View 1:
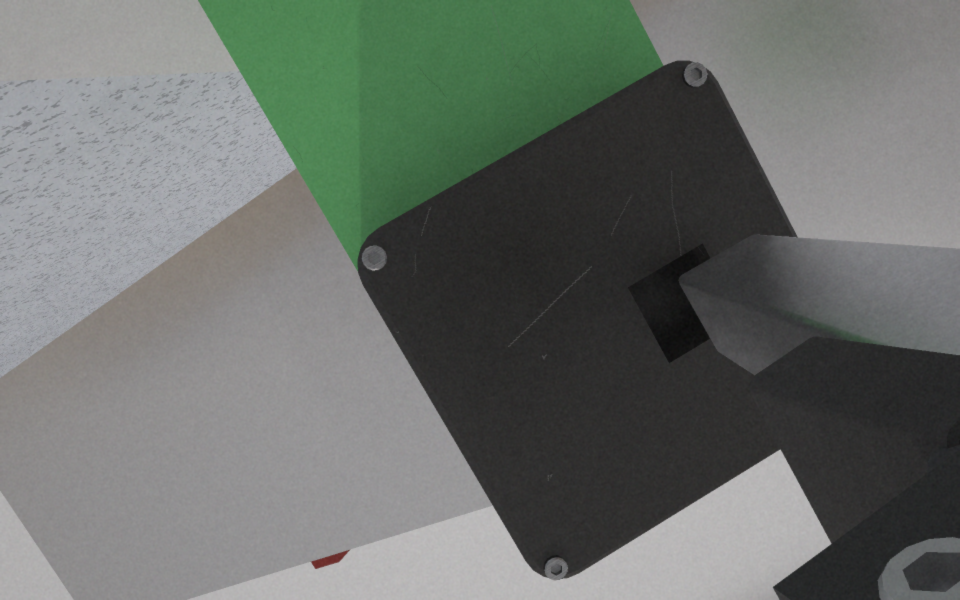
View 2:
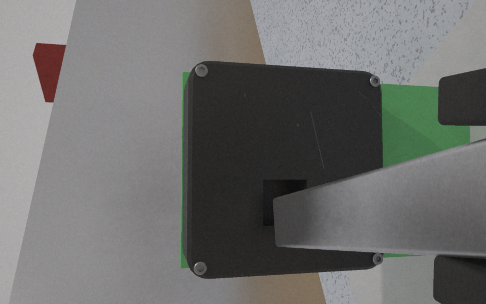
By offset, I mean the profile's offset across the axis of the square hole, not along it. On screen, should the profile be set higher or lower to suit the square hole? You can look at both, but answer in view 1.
lower
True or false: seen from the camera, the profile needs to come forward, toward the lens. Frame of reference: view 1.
True
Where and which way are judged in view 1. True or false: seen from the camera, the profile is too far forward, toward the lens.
False
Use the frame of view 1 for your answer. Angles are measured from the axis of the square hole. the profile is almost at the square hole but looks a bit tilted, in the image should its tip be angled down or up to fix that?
its tip should be angled down.
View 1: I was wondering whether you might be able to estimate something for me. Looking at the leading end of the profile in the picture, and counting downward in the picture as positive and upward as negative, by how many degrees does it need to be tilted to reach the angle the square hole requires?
+4°
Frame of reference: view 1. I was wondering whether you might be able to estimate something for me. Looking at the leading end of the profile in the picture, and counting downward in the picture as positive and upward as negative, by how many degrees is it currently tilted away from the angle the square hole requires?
-4°
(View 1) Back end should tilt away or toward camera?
away
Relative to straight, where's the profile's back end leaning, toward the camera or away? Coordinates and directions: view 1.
It's leaning toward the camera.
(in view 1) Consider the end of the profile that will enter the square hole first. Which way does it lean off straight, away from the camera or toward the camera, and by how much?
Away from the camera, 8°
